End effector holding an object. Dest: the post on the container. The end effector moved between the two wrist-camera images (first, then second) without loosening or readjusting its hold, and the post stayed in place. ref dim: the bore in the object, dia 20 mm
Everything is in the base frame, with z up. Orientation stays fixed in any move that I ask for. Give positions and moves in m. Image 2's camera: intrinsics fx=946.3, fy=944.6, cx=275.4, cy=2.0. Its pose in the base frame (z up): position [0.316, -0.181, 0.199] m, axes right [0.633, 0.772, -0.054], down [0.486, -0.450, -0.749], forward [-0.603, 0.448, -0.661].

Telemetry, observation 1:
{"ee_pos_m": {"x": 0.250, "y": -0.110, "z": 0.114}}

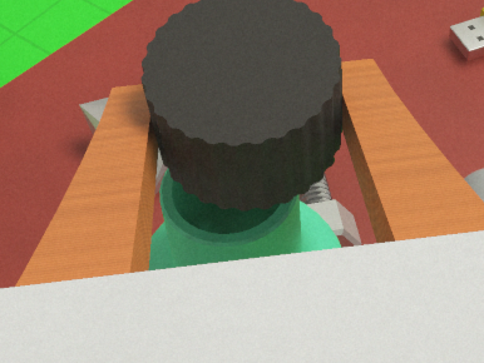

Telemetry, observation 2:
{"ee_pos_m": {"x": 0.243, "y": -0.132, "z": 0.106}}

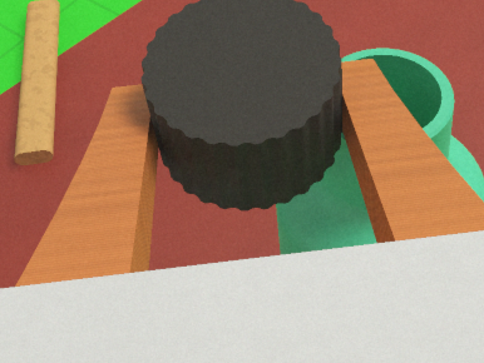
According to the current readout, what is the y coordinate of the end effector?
-0.132 m
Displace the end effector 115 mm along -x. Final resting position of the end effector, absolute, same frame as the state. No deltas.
{"x": 0.128, "y": -0.132, "z": 0.106}
